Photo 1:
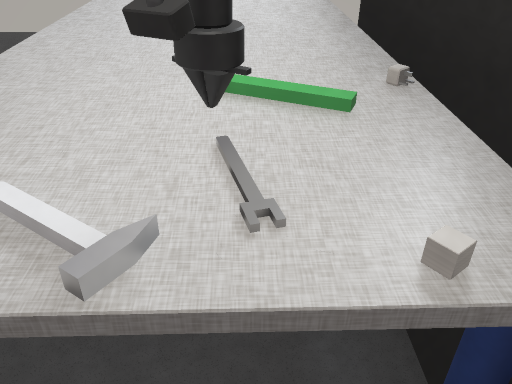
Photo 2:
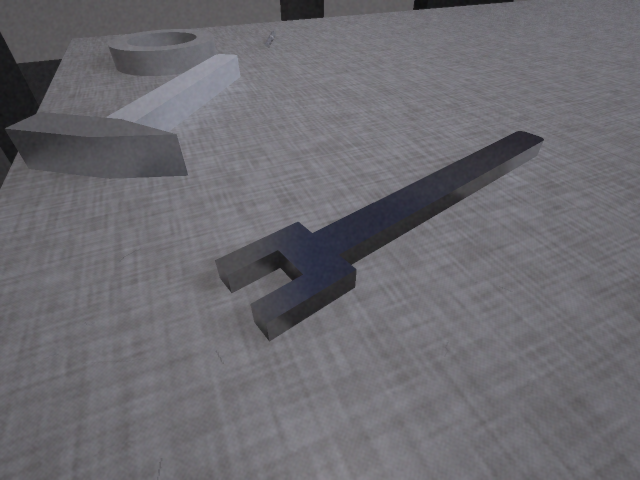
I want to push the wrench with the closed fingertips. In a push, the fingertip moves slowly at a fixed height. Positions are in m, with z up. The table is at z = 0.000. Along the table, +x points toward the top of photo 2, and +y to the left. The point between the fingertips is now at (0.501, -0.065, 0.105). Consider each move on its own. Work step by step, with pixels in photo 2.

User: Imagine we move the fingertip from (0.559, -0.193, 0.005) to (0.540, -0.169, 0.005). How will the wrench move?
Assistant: Center of mass: (411, 205)
Path: (539, 135) to (516, 147)
Looking along the push, its line passes 0.002 m right of the center of mass.
That leaves almost no lever to turn it.
Answer: It slides along with almost no turn.

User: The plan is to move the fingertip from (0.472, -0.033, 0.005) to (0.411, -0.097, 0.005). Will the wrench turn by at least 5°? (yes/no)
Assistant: Center of mass: (411, 205)
Path: (306, 208) to (469, 299)
Looking along the push, its line passes 0.038 m right of the center of mass.
Pushing on the right turns it counterclockwise.
Answer: yes
